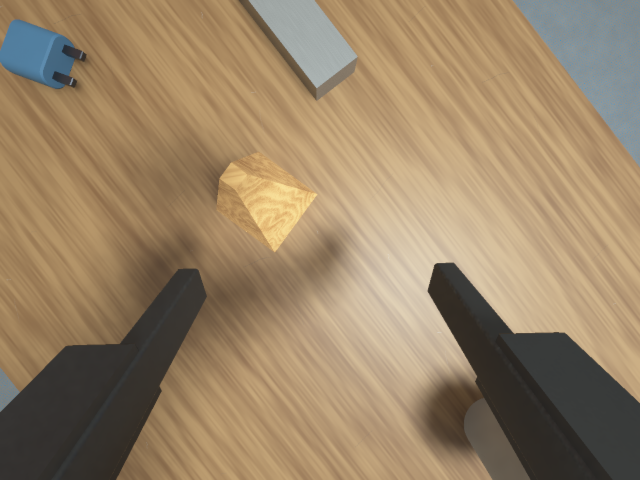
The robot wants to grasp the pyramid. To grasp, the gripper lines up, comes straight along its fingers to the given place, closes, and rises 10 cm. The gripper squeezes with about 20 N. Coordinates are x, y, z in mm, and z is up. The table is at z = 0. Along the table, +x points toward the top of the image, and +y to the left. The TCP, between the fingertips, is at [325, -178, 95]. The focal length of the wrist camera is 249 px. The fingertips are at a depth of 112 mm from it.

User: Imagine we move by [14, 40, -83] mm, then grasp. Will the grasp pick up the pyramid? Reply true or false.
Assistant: false
